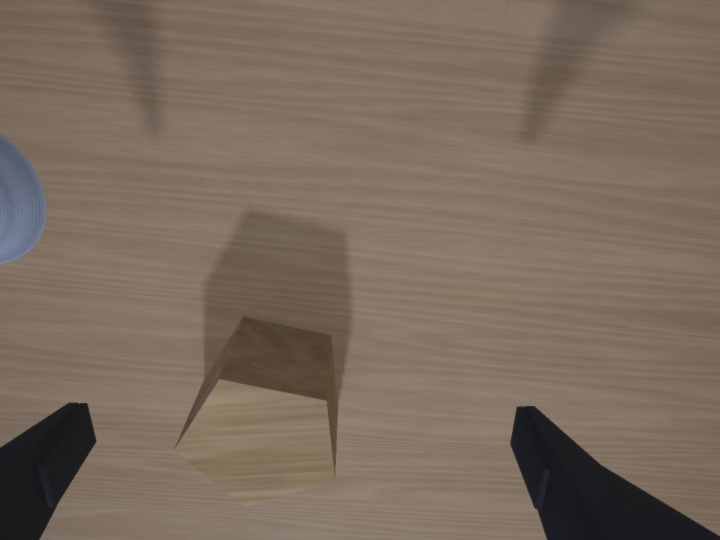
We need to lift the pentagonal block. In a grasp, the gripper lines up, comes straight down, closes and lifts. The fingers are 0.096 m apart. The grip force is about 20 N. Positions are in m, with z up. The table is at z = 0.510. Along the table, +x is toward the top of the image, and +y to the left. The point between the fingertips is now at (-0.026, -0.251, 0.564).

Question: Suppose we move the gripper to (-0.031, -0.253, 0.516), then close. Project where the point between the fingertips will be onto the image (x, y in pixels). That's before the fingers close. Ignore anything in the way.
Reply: (326, 332)

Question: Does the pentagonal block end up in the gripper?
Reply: No
